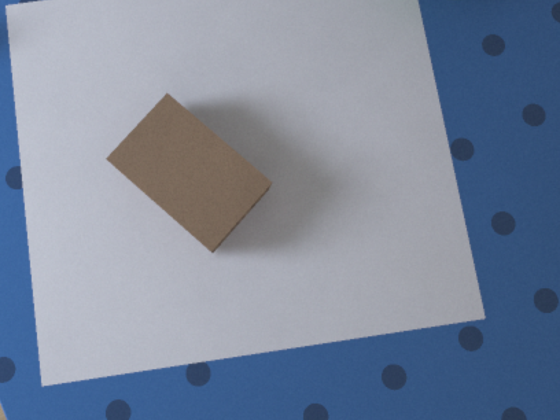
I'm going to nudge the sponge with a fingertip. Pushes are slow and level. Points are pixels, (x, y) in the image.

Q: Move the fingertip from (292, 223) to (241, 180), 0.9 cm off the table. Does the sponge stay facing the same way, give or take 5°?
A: No
